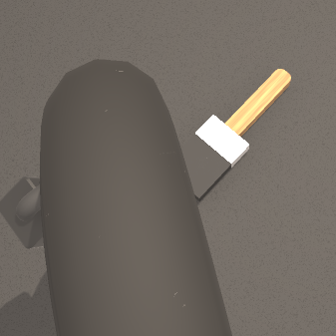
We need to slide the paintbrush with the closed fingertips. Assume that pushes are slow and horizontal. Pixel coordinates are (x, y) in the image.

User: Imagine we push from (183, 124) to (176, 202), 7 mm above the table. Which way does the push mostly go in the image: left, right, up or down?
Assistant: down

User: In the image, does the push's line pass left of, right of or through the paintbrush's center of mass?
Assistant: Left of it

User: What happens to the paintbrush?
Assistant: It slides, and turns counterclockwise by about 20° (seen from above).
